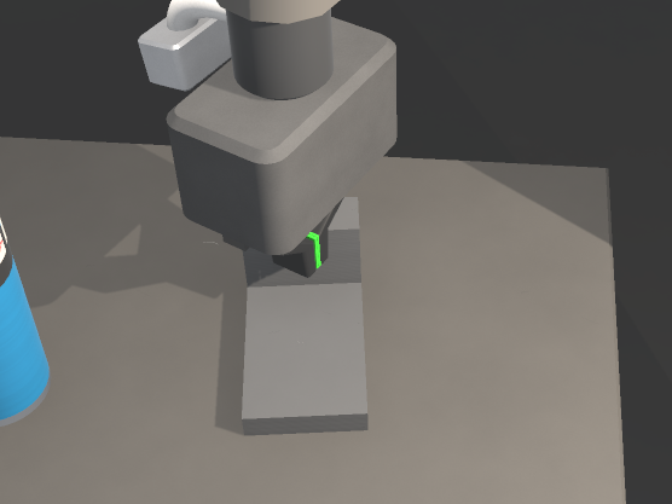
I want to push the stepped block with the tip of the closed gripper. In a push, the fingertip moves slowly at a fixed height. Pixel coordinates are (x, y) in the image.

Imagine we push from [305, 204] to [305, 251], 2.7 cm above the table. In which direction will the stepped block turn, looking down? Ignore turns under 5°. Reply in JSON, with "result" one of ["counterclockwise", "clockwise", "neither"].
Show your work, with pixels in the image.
In the image, it goes mostly down.
The center of mass is at [304, 300]. Projected to the push's height, it's at [302, 285].
The push's line passes through the center of mass.
Pushing down, through the center of mass, slides it with almost no turn.
Answer: {"result": "neither"}
